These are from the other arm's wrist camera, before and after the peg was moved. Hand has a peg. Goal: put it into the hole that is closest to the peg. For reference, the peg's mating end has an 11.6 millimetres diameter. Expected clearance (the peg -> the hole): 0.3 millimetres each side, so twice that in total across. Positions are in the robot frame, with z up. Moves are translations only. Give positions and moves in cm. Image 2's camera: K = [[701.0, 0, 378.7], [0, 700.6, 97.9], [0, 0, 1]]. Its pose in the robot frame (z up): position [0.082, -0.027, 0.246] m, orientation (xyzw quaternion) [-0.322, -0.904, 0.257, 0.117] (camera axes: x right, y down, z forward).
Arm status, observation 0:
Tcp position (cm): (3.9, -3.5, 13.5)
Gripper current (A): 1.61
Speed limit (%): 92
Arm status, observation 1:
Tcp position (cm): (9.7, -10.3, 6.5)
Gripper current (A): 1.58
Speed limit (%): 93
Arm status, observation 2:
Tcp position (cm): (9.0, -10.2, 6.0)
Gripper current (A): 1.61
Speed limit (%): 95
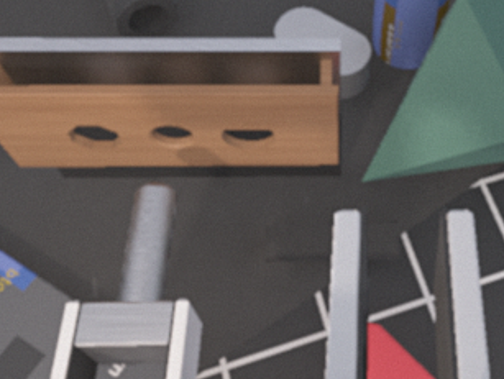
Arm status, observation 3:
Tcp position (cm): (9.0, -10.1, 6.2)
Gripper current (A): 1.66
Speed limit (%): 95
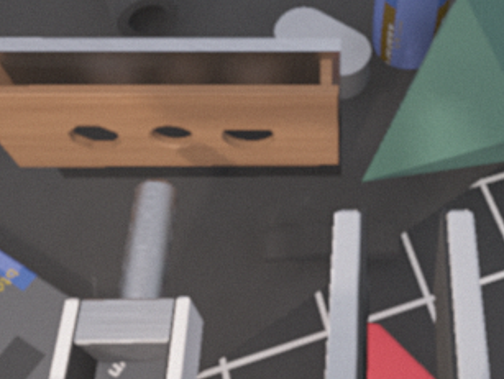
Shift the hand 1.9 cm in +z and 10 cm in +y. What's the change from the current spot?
(0.0, 10.0, 1.9)

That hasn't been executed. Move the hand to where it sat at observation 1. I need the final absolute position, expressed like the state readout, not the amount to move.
(9.7, -10.3, 6.5)

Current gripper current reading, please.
1.66 A
